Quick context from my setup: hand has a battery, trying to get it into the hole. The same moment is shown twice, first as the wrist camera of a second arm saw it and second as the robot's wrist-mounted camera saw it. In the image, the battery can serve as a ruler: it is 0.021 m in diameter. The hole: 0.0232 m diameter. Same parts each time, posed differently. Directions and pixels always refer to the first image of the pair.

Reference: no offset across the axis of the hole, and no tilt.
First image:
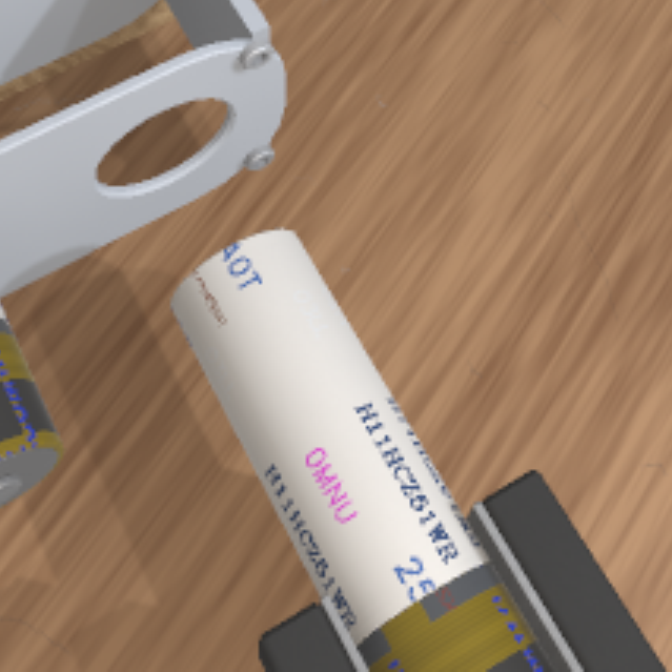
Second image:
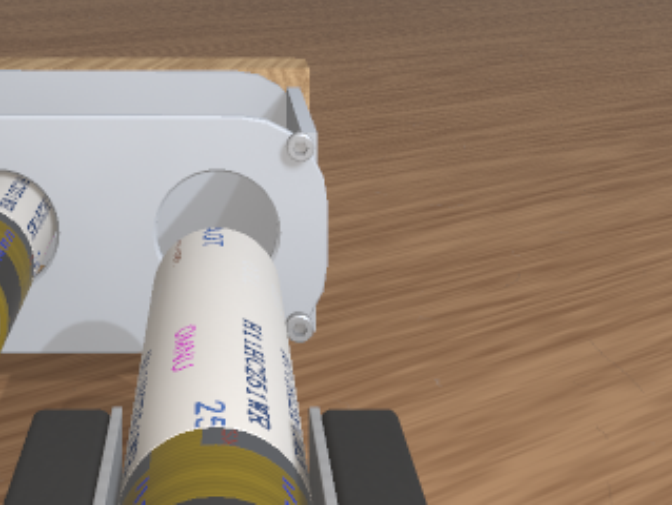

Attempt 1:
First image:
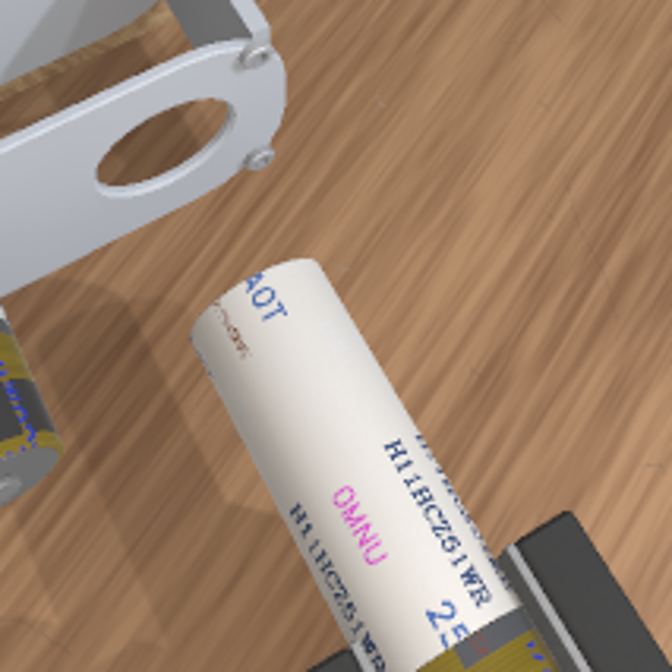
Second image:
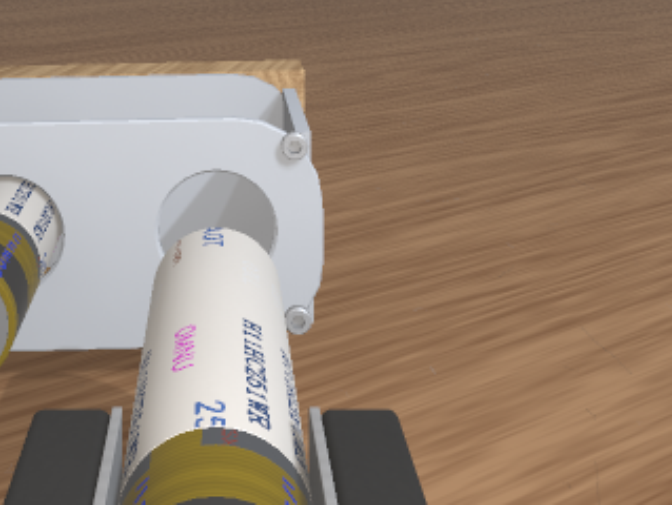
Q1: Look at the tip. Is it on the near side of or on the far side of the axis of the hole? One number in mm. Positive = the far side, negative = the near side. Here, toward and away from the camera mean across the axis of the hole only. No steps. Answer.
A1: -2
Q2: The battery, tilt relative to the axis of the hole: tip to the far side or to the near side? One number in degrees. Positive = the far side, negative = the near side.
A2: 0
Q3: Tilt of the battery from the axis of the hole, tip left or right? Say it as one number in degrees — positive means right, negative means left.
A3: 0
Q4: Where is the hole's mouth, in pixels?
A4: [166, 149]

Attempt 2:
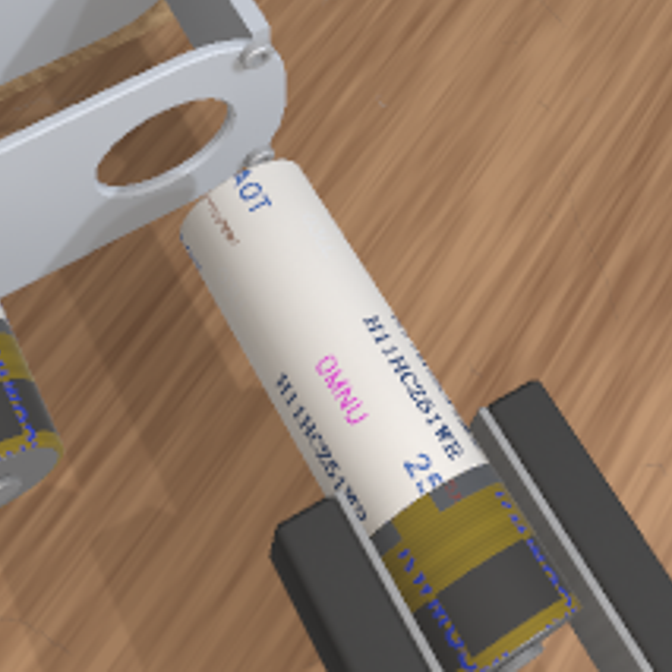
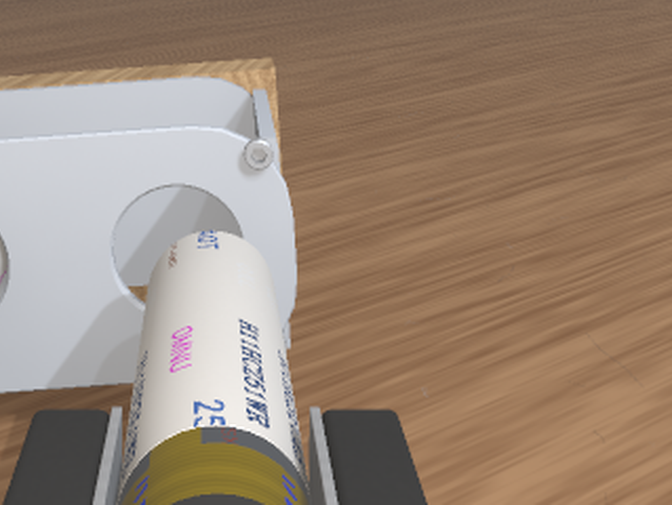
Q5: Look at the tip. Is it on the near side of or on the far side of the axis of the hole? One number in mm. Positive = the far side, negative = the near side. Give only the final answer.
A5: 3
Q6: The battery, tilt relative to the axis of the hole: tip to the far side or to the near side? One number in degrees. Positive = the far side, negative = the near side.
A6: 0
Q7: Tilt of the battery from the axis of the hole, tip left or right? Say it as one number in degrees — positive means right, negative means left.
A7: -1
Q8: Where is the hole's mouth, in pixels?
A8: [166, 149]
